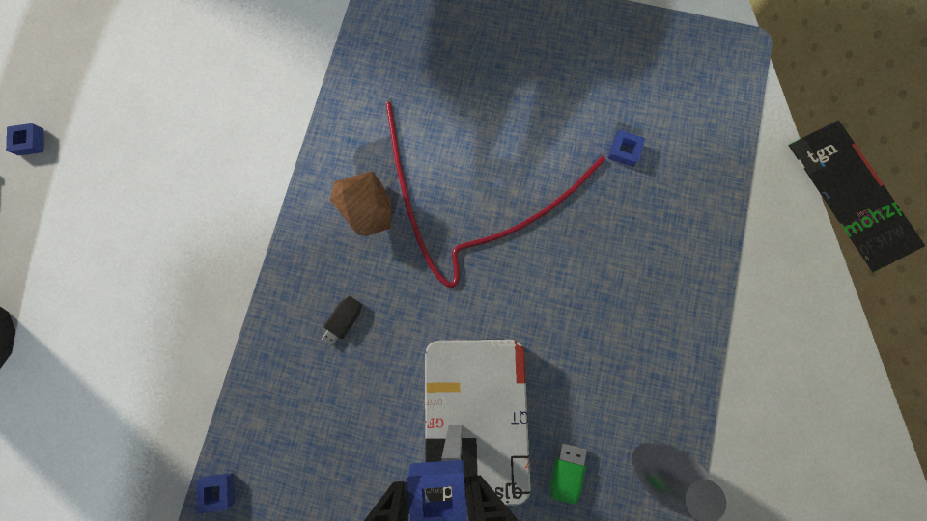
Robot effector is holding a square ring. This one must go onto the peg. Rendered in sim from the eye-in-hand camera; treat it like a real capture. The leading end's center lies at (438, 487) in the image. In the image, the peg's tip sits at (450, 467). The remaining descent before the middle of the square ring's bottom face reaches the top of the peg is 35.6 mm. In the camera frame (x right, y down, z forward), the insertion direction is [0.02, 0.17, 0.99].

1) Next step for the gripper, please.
Tilt the square ring's tail end 4° to the left and 11° toward the viewer, pivoting on its leading end. Roll it 3° clockwise, as seen from its tail end. Move the square ring 0.0032 m to the right and 0.0037 m away from the viewer. Then guide it straight on.
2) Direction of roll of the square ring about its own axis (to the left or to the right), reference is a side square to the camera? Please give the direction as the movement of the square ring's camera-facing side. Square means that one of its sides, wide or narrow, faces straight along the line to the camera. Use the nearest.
Left
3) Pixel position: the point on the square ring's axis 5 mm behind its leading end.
(437, 496)
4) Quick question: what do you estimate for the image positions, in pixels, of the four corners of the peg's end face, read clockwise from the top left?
(441, 458), (459, 458), (459, 476), (441, 477)
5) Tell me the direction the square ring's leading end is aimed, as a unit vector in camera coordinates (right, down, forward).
[-0.01, -0.04, 1.00]
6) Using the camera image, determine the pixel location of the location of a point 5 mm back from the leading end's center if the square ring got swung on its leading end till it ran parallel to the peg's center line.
(437, 493)
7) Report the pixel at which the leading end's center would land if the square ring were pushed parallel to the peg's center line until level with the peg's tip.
(444, 456)
